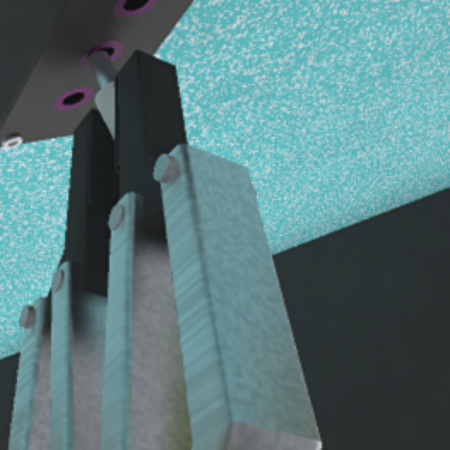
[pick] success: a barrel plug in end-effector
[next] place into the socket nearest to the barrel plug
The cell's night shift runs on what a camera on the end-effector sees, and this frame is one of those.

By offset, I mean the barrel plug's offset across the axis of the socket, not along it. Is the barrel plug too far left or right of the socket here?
left
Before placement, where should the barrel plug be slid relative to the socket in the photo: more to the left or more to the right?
It should be slid more to the right.
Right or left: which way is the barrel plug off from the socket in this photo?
It's off to the left.
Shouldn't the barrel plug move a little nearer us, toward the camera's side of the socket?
No
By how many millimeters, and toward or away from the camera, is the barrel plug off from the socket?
1.8 mm toward the camera.
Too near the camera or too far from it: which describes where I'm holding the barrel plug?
Too near the camera.
